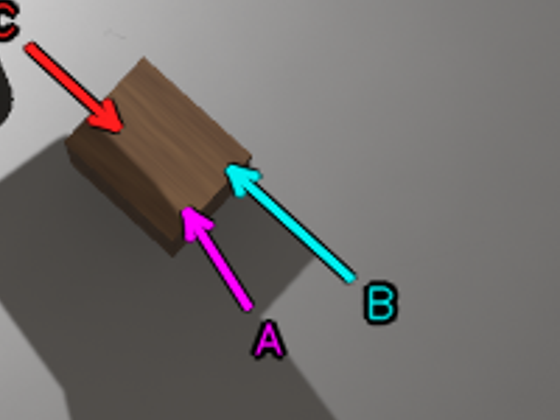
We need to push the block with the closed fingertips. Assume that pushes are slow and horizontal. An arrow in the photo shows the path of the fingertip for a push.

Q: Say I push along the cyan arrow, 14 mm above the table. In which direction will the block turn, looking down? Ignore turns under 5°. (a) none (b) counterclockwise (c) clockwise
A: b
